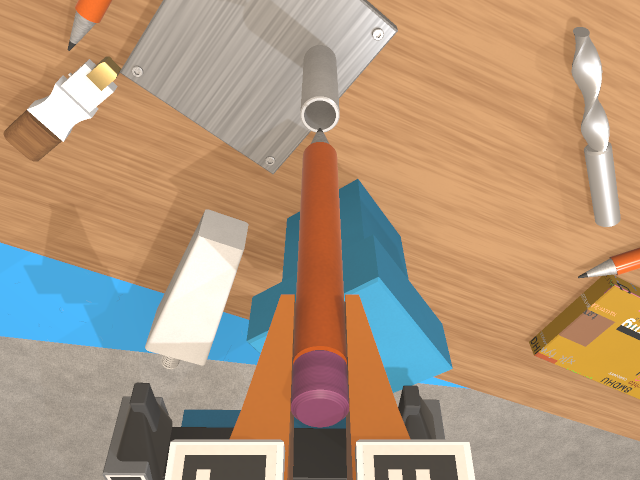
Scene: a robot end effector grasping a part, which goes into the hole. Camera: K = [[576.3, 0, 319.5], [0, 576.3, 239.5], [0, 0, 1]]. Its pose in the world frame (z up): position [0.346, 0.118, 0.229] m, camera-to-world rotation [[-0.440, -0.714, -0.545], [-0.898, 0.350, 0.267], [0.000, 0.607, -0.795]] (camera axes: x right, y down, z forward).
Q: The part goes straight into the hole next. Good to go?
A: Yes. It's lined up and straight, so push it straight in.
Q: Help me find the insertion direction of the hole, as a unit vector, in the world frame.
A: [0.00, 0.00, -1.00]
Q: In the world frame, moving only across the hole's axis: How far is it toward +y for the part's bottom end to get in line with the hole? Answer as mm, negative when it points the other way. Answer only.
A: 0.0
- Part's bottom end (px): (319, 129)
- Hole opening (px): (319, 115)
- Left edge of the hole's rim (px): (304, 115)
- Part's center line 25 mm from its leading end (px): (319, 170)
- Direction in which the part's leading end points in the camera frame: [0.00, -0.61, 0.79]
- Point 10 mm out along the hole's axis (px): (319, 129)
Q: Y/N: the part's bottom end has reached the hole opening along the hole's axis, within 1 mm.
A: No
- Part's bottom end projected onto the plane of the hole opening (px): (319, 115)
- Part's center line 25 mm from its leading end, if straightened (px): (319, 170)
